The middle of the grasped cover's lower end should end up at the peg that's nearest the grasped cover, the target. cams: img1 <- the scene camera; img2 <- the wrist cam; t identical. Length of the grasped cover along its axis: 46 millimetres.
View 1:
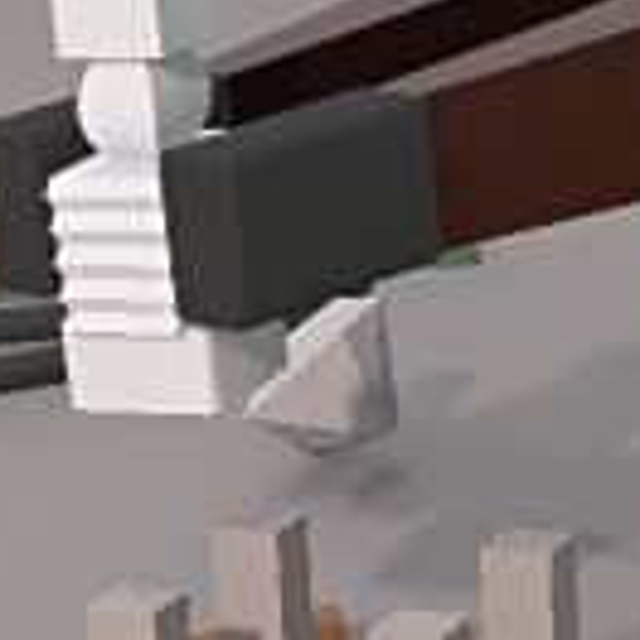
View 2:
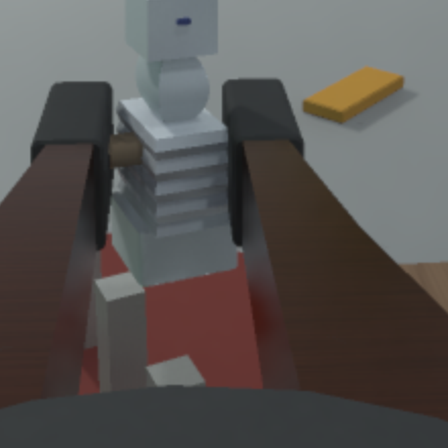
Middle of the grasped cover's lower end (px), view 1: (182, 389)
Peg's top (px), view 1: (259, 520)
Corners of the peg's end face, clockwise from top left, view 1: (211, 527), (242, 508), (306, 513), (276, 532)
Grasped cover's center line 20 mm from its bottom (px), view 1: (158, 198)
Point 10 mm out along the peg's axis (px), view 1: (253, 427)
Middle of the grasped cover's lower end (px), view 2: (173, 255)
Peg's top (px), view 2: (175, 374)
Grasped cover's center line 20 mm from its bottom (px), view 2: (172, 141)
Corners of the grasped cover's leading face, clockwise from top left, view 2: (110, 242), (202, 225), (240, 269), (140, 289)
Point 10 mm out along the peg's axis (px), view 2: (174, 320)
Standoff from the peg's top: 16.0 mm
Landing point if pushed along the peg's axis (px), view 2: (175, 338)
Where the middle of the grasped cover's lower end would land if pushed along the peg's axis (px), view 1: (192, 541)

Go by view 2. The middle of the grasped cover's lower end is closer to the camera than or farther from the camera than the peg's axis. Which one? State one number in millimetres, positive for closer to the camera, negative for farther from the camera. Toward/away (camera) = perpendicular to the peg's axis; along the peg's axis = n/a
-9.3

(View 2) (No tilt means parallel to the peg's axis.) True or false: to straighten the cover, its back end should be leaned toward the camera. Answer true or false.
true

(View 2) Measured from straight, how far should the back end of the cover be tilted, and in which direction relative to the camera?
4.0°, toward the camera

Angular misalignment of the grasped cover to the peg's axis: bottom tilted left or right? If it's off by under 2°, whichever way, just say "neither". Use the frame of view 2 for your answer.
neither

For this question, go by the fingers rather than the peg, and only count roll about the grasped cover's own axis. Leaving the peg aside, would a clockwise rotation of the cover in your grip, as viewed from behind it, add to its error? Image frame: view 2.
No

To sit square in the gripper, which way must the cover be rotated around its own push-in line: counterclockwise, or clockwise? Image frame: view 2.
It must be rotated clockwise, by 19.2 degrees.

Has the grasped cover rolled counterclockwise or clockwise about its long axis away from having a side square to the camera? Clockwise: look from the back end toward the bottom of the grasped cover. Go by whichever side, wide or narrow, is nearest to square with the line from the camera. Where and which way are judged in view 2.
Counterclockwise

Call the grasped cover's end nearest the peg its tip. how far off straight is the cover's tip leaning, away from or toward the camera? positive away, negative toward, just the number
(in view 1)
+2.3°

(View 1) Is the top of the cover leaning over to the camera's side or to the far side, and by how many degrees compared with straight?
To the camera's side, 2.3 degrees.

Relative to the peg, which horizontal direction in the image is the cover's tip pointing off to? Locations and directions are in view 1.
Right

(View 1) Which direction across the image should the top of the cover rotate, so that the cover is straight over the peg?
Right
